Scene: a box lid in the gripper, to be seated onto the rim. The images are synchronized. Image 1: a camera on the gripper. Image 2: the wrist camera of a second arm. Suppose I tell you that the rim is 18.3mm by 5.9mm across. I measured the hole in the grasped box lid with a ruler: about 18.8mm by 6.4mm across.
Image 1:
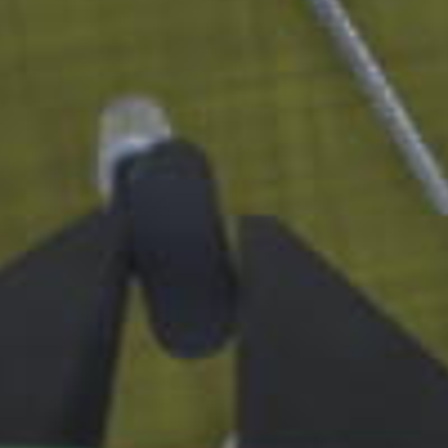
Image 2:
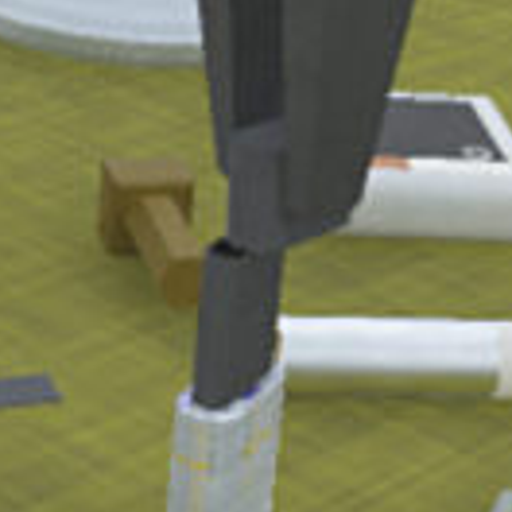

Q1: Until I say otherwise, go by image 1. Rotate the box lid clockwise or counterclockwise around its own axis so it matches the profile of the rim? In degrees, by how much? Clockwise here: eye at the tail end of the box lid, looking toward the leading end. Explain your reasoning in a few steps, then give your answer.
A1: Across its leading end, its midline runs from [144, 236] to [223, 221]
Matched to the rim, that would run from [147, 244] to [221, 213]
So it's rolled about 12° clockwise
Final answer: 12° counterclockwise
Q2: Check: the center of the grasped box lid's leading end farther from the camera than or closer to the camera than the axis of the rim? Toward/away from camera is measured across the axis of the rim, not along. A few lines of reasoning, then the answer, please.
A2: Image 1: leading end at [184, 228], rim at [156, 264]
Image 2: leading end at [289, 229], rim at [247, 237]
Let g be the gap along the axis, d the offset away from image 1's camera, and s the offset to the right in image 1
s ≈ 3.7 mm
In image 1 it looks -3.9 mm out along the axis: 0.29 g + 0.96 d - 0.04 s = -3.9
In image 2 it looks 1.6 mm out along the axis: 0.91 g - 0.29 d - 0.28 s = 1.6
Solving: g = 1.5 mm, d = -4.4 mm
Final answer: closer
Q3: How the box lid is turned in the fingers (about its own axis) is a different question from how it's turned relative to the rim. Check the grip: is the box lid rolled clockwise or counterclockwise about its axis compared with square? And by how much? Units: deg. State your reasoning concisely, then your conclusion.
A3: Across its leading end, its midline runs from [144, 236] to [223, 221]
Square in the fingers, that would run from [143, 227] to [224, 230]
So it's rolled about 14° counterclockwise
Final answer: 14° counterclockwise
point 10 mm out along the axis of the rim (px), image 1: [158, 289]
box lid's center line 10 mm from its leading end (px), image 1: [181, 252]
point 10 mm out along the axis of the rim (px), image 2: [253, 170]
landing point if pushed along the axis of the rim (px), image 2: [288, 239]
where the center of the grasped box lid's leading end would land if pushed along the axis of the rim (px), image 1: [183, 225]
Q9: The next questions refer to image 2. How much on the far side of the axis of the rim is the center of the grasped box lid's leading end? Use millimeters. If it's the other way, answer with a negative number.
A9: 0.7
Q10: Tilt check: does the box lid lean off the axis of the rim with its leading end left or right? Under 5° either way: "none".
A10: none
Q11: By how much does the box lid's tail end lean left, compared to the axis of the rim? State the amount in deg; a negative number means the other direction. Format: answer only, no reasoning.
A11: 2
